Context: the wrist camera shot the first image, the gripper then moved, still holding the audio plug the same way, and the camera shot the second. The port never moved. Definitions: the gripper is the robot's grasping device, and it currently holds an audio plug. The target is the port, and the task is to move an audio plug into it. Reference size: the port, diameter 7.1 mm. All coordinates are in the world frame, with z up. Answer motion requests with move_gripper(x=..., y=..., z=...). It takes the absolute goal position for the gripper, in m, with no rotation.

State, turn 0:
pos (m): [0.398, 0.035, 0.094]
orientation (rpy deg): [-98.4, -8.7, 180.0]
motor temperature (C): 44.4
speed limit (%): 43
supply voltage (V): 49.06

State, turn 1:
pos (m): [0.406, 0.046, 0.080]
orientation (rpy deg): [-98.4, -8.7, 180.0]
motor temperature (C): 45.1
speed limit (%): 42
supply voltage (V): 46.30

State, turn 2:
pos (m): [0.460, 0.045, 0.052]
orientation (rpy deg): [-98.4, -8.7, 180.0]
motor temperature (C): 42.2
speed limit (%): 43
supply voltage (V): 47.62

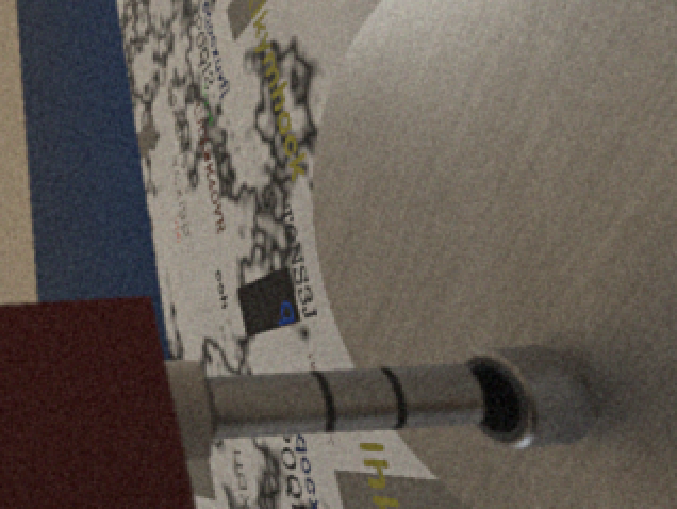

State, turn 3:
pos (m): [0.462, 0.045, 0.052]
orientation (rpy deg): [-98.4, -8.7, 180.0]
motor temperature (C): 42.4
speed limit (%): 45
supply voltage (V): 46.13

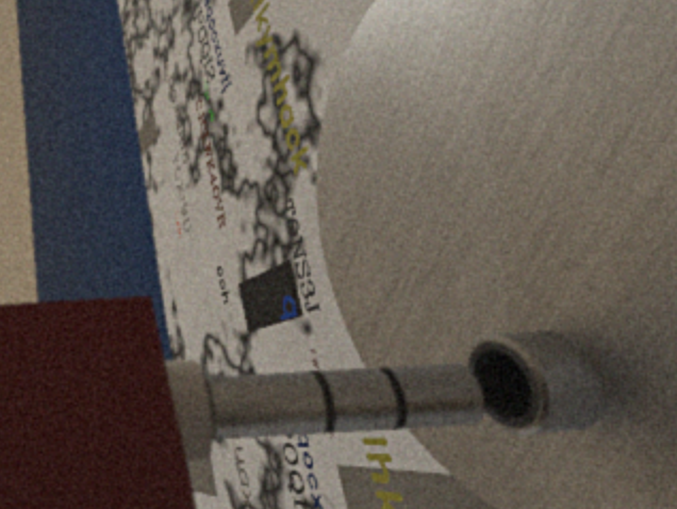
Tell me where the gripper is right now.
[0.462, 0.045, 0.052]
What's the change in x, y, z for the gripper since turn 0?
[0.064, 0.010, -0.042]
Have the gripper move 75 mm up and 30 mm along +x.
move_gripper(x=0.492, y=0.045, z=0.127)
